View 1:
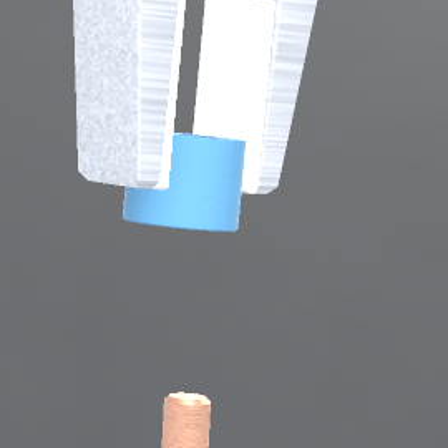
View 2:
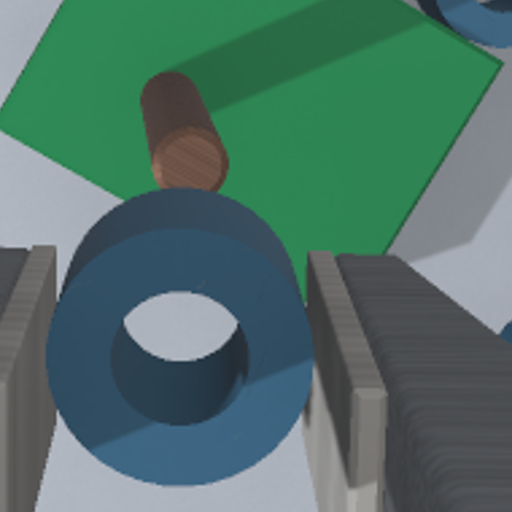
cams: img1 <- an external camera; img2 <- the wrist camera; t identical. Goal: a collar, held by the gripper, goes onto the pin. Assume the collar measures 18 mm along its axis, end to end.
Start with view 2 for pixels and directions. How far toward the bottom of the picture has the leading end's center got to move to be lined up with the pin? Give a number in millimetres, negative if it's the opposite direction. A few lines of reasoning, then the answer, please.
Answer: Leading end at x=181, y=302, pin at x=191, y=166
Gap along the axis ≈ 32.3 mm
Pushed straight on, it lands at x=166, y=225
Its miss has a component of 58.4 px toward the bottom of the picture
Scale that way ≈ 8.46 px/mm
Offset = 58.4 / 8.46 = 6.9 mm
Final answer: -6.9

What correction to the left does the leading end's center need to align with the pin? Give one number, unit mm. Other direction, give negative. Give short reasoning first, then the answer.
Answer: Leading end at x=181, y=302, pin at x=191, y=166
Gap along the axis ≈ 32.3 mm
Pushed straight on, it lands at x=166, y=225
Its miss has a component of 24.9 px to the left
Scale that way ≈ 8.63 px/mm
Offset = 24.9 / 8.63 = 2.9 mm
Final answer: -2.9

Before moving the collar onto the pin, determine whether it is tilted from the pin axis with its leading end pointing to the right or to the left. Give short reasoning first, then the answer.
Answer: Leading end at x=181, y=302
10 mm back along its center line: x=180, y=333
If it were straight, that would be at x=187, y=333
The difference has a component of 6.6 px to the left
At about 11.31 px/mm, that's 6.6 / 11.31 = 0.6 mm
Its tail end leans asin(0.6 / 10) = 3° that way, so its leading end points to the right
Final answer: Right

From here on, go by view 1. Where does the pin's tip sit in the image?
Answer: x=187, y=396

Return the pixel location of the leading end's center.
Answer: x=179, y=224

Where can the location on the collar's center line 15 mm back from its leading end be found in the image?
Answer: x=186, y=148

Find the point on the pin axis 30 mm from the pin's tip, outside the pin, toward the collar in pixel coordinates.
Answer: x=194, y=241

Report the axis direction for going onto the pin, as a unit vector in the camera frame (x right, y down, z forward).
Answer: [-0.04, 1.00, 0.04]

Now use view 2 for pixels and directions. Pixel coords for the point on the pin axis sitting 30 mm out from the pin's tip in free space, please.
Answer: x=209, y=225

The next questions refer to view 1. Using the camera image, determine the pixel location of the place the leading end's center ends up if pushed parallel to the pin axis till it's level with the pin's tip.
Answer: x=172, y=388

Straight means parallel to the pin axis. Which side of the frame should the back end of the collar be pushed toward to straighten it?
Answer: Left
